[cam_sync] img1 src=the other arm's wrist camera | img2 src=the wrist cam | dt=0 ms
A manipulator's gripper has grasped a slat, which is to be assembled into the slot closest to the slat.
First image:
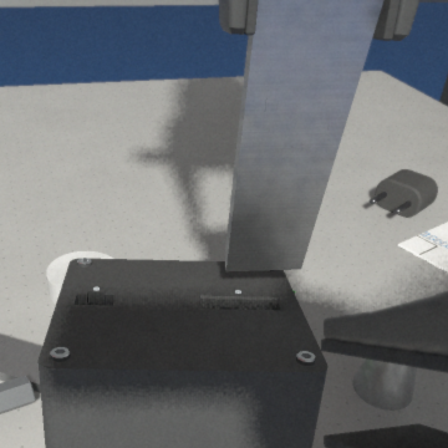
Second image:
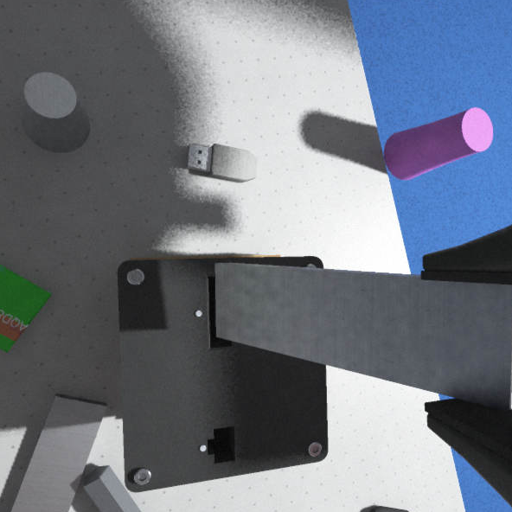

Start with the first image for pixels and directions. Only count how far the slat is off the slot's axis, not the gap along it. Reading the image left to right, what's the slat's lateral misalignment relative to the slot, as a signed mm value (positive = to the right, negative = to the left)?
+5 mm
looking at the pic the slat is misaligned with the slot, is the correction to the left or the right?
to the left
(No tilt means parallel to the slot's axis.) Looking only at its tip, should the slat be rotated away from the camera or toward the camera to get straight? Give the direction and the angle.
Toward the camera, 31°
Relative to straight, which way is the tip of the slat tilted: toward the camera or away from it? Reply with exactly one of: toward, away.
away
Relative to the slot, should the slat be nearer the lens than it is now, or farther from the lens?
Nearer
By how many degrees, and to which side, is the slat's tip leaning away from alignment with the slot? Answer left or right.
2 degrees, left
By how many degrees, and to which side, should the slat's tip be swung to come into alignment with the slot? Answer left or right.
2 degrees, right
